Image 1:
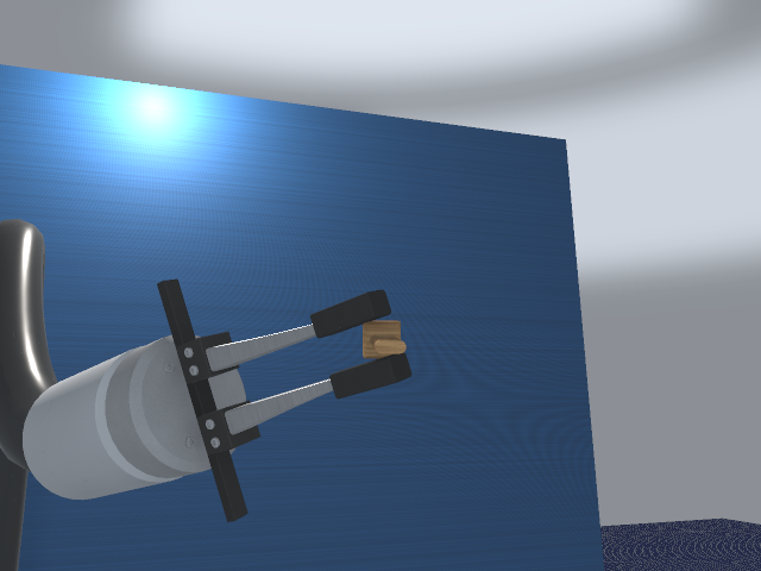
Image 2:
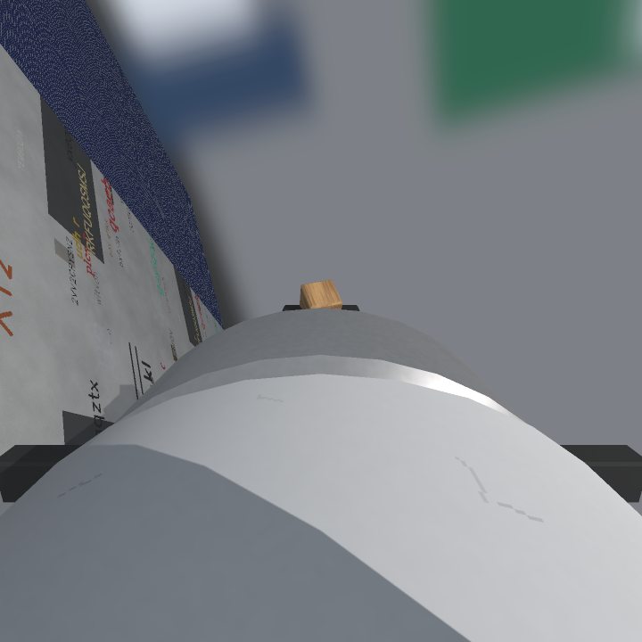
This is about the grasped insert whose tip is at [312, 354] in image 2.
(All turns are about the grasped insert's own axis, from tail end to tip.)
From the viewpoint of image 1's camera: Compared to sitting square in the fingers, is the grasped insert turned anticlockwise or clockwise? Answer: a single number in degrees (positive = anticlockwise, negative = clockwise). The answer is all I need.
-18
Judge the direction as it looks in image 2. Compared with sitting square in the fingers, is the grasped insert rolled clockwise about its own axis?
No
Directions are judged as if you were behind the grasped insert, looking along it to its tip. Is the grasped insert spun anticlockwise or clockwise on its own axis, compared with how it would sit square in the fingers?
Anticlockwise
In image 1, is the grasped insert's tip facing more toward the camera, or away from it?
Toward
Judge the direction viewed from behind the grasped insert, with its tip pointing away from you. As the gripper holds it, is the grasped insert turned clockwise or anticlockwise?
Anticlockwise
